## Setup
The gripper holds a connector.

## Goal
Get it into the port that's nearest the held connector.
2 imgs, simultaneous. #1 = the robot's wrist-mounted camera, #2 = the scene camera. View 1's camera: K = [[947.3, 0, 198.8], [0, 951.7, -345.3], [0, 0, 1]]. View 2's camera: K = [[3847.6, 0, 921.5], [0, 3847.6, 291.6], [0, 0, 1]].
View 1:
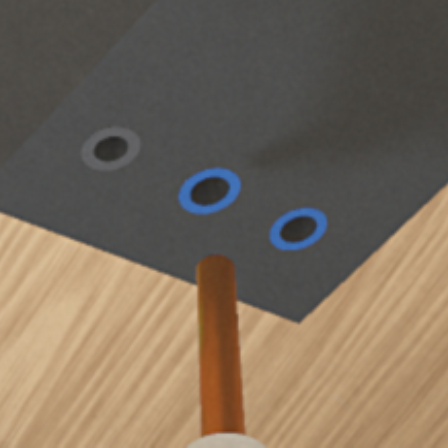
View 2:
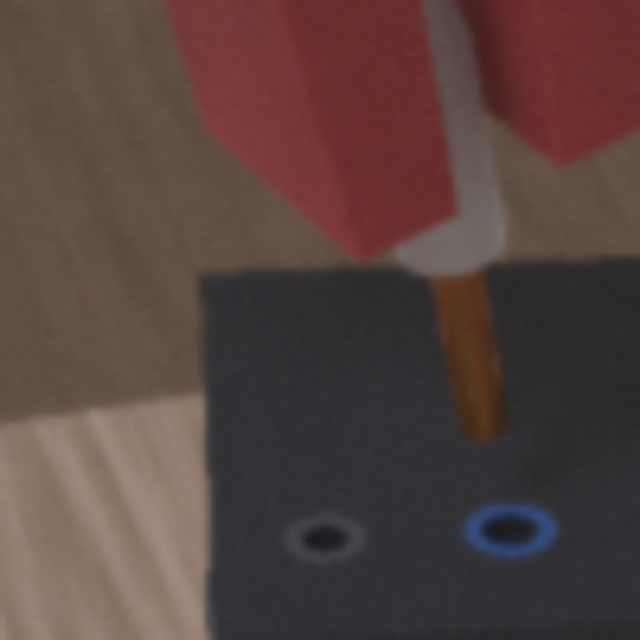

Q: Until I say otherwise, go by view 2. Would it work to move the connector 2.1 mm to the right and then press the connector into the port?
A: Not yet. Tilt the connector's rear end 8° to the right and 6° away from the viewer, pivoting on its tip. Then make that move, and slide it straight in.
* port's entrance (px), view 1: (209, 191)
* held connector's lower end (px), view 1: (215, 263)
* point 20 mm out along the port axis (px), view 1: (254, 380)
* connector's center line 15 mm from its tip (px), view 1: (222, 424)
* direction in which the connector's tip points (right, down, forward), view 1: [-0.03, -0.37, 0.93]
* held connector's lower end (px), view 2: (485, 430)
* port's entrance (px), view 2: (510, 530)
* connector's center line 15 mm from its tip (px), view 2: (456, 275)
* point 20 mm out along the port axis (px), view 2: (513, 312)
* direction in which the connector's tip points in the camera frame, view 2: [0.07, 0.80, 0.60]
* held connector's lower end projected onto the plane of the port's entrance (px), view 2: (484, 529)
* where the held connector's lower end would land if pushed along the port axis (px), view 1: (197, 183)
